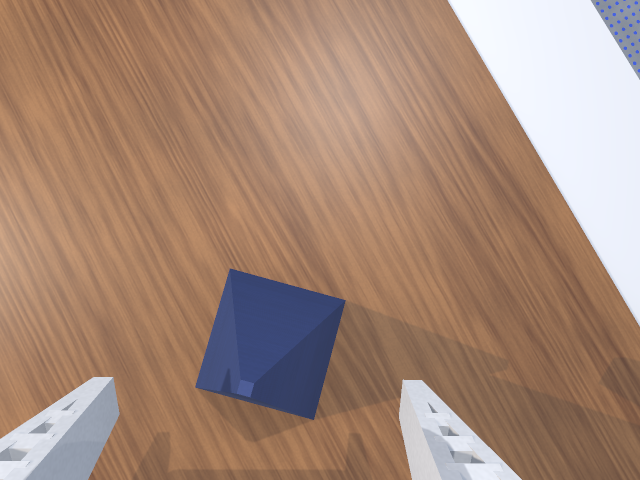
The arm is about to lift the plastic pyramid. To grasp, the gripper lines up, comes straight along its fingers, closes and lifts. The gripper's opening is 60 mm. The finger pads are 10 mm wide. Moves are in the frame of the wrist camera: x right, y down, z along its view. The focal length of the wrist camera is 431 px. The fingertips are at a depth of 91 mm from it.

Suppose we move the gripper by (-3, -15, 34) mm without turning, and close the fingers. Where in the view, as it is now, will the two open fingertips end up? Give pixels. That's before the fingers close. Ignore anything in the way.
(161, 300) and (368, 302)

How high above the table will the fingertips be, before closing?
32 mm

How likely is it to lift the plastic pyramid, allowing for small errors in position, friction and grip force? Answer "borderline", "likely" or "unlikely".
unlikely

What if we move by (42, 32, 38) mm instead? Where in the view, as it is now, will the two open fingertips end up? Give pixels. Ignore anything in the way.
(318, 457) and (517, 458)

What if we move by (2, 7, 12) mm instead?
(149, 408) and (401, 410)

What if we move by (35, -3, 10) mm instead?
(287, 367) and (542, 370)

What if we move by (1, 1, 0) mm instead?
(120, 399) and (404, 402)
